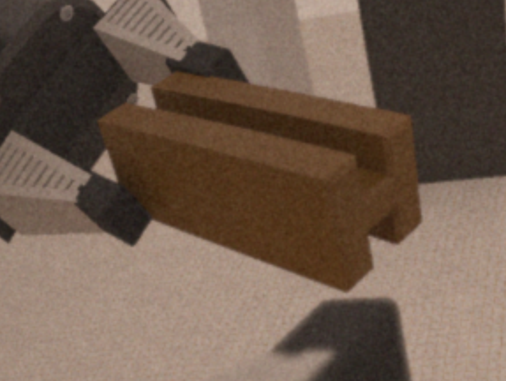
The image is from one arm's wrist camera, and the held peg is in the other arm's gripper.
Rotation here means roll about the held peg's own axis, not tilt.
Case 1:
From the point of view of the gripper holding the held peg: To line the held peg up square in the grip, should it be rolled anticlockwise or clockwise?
Clockwise

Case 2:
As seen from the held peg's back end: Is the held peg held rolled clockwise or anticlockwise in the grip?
Anticlockwise

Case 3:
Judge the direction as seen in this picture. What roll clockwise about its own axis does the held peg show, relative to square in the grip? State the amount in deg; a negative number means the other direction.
+23.4

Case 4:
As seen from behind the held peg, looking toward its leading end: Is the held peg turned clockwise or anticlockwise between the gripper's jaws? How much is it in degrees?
Anticlockwise, 23.4 deg
